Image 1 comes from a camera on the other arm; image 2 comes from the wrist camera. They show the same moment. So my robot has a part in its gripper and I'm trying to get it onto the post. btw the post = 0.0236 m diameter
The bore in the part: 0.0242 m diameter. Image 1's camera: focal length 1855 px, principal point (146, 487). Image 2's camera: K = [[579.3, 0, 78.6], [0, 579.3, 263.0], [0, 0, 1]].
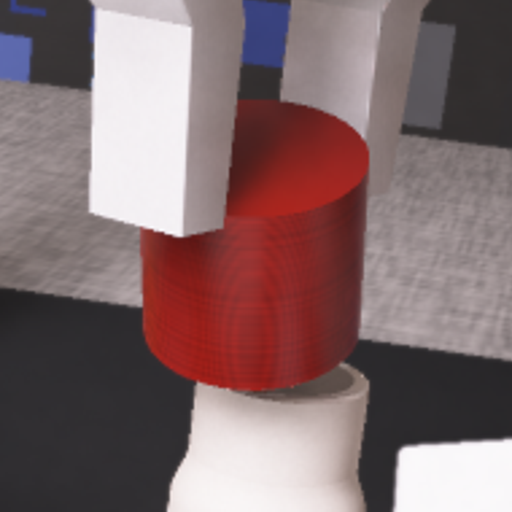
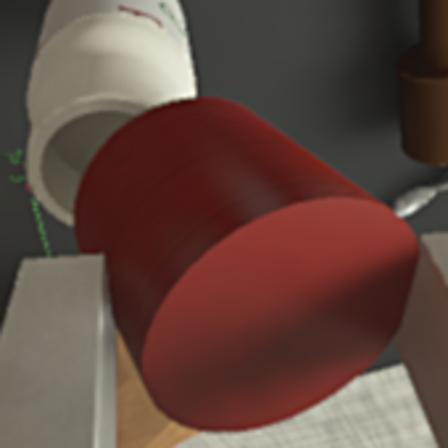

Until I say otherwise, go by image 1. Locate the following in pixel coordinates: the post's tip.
(284, 372)
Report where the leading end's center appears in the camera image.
(251, 326)
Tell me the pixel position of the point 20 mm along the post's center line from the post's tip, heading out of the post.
(302, 229)
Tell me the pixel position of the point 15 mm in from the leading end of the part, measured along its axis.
(252, 229)
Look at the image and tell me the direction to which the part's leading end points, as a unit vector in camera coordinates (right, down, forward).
[0.03, 0.76, 0.65]
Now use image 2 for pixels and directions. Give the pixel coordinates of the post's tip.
(108, 172)
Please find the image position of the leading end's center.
(178, 203)
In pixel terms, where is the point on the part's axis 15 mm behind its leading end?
(232, 268)
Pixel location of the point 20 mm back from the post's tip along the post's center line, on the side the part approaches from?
(104, 271)
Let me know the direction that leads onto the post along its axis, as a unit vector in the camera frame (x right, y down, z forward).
[0.06, -0.69, 0.72]
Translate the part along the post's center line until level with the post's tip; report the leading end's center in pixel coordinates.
(174, 167)
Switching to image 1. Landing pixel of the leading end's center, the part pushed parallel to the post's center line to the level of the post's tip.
(244, 384)
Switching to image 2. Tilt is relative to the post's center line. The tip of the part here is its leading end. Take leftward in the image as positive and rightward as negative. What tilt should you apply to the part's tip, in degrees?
-19°
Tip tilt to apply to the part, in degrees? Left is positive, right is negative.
-19°
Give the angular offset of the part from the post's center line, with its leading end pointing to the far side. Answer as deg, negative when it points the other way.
7
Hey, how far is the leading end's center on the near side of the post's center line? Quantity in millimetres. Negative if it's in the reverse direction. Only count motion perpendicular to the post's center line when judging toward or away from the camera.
0
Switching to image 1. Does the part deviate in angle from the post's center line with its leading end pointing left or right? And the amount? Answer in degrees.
5° right
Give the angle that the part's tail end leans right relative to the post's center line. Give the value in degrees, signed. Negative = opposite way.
-5
